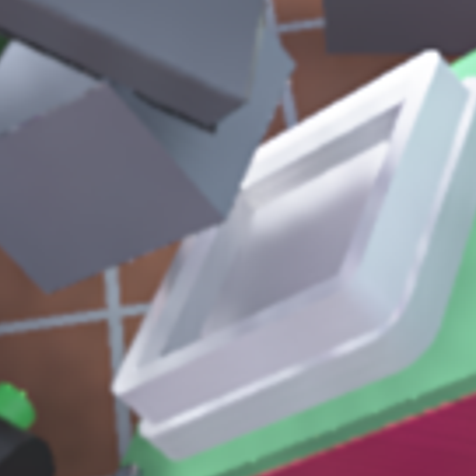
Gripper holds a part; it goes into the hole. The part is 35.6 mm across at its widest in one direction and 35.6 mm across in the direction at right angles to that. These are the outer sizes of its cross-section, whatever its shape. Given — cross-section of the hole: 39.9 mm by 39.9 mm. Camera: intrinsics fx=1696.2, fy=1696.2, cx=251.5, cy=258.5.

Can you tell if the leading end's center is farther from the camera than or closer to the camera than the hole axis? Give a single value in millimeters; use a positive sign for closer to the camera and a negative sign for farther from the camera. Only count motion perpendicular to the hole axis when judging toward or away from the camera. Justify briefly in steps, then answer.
Leading end at [173, 179], hole at [274, 222]
Gap along the axis ≈ 15.4 mm
Pushed straight in, it lands at [243, 247]
Its miss has a component of 5.1 px farther from the camera
Scale that way ≈ 2.34 px/mm
Offset = 5.1 / 2.34 = 2.2 mm
=> -2.2
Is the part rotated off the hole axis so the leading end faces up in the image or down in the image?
down
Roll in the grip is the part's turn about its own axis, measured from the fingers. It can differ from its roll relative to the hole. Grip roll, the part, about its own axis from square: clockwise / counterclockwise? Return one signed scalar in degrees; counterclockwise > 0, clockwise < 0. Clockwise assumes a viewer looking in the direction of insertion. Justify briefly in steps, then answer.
Across its leading end, its midline runs from [89, 216] to [264, 139]
Square in the fingers, that would run from [98, 200] to [255, 156]
So it's rolled about 12° counterclockwise
=> 12
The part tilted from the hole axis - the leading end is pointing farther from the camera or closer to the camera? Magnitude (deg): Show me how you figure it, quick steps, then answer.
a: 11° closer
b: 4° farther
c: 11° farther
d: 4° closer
Leading end at [173, 179]
20 mm back along its center line: [87, 82]
If it were straight, that would be at [76, 88]
The difference has a component of 2.3 px closer to the camera
At about 1.58 px/mm, that's 2.3 / 1.58 = 1.5 mm
Its rear end leans asin(1.5 / 20) = 4° that way, so its leading end points farther from the camera
=> b
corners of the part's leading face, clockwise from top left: [127, 144], [296, 65], [228, 222], [48, 295]
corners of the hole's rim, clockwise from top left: [227, 184], [403, 86], [332, 268], [145, 358]
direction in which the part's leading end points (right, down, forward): [0.60, 0.68, 0.43]
